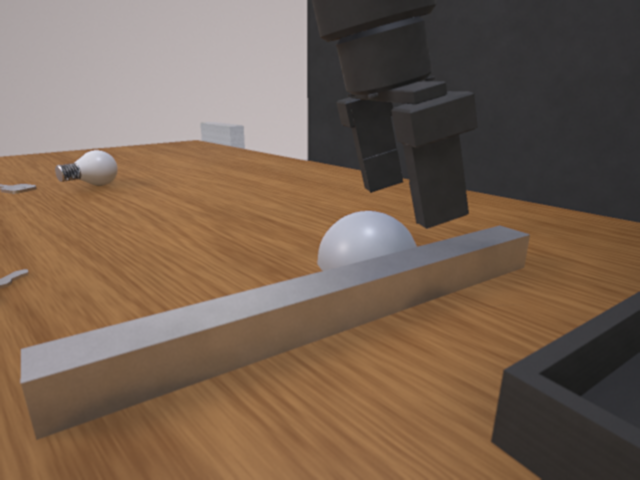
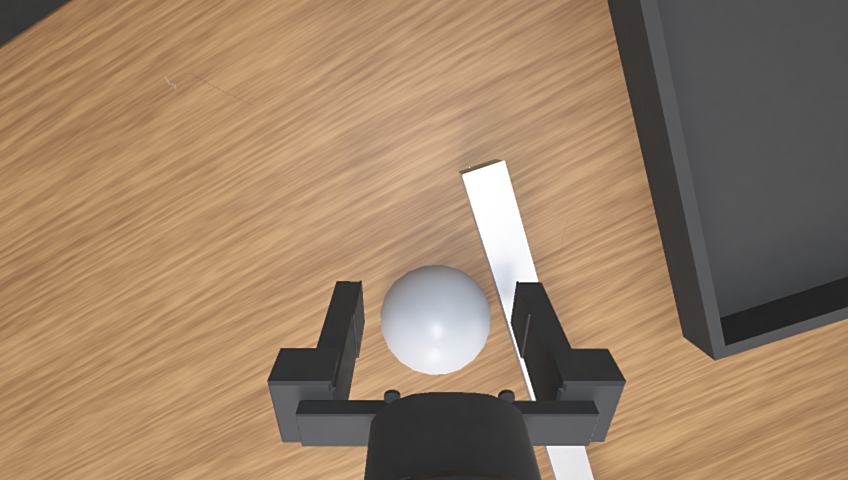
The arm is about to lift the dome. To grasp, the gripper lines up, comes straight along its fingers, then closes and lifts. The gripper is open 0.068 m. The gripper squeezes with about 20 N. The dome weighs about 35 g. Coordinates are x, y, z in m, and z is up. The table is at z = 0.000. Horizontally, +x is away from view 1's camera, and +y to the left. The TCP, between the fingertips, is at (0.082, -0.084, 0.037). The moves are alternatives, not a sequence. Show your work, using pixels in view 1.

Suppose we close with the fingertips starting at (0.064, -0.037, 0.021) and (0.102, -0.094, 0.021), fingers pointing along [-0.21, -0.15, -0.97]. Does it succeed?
Open fingertips: (329, 235) and (415, 216)
Their height above the table: 0.021 m
Way in: clear.
The fingers overlap it by 0.010 m from their tips.
They meet a corner or a slope.
That's too steep for friction to hold.
Answer: No.

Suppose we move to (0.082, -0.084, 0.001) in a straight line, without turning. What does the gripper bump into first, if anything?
Path of the gripper's tip: (409, 200) to (404, 256)
Height above the table: 0.037 m to 0.001 m
After 0.013 m, a finger hits the solid steel bar at (414, 247).
Answer: The solid steel bar
